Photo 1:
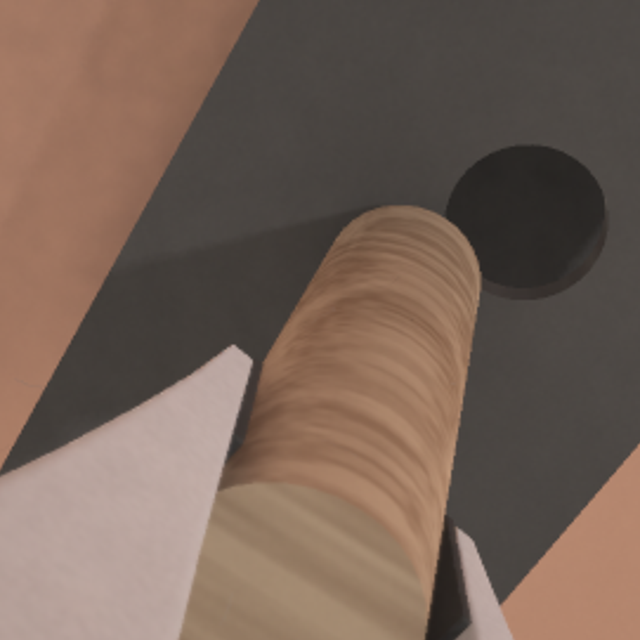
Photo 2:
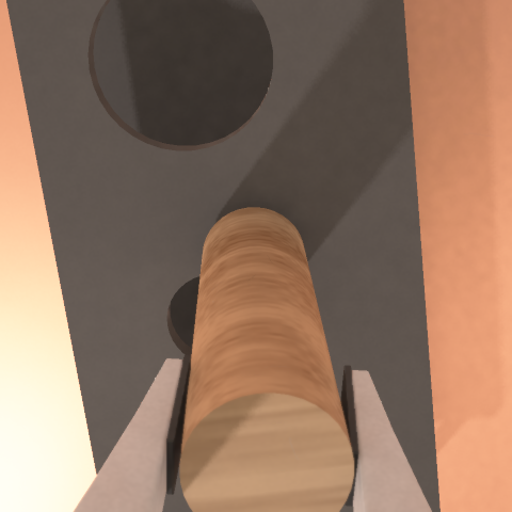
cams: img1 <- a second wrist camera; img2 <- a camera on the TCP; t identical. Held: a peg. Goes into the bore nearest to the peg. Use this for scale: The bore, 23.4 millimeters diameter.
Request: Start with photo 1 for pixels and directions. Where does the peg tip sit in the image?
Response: (402, 281)
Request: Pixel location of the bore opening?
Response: (525, 224)
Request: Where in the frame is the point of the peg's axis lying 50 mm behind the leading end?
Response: (348, 431)
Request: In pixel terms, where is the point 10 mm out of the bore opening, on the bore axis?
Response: (528, 247)
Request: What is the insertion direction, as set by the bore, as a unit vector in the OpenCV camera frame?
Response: [0.10, -0.42, 0.90]
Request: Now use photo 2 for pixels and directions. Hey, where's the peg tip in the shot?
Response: (253, 256)
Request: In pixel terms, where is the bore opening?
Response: (217, 320)
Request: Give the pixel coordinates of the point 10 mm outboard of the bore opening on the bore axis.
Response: (213, 339)
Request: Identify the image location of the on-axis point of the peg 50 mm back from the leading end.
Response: (260, 358)
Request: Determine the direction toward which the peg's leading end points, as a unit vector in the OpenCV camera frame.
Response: [-0.03, -0.26, 0.96]
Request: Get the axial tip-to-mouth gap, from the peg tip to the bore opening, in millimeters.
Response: 3 mm
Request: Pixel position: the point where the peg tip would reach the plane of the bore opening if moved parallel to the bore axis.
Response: (254, 251)
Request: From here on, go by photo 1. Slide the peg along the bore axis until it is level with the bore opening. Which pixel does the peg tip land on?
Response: (403, 273)
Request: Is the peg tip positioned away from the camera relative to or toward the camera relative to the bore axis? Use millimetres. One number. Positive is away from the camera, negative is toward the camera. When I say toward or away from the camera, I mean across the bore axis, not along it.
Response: 8
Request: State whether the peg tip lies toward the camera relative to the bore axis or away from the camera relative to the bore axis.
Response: Away
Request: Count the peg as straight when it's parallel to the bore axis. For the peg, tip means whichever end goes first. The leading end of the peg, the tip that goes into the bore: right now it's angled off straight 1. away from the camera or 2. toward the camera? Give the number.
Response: 1
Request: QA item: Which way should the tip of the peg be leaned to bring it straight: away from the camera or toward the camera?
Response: The tip should be leaned 2.1° toward the camera.
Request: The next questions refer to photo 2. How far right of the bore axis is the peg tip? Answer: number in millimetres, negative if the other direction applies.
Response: 6
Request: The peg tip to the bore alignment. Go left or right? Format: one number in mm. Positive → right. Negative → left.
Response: -6
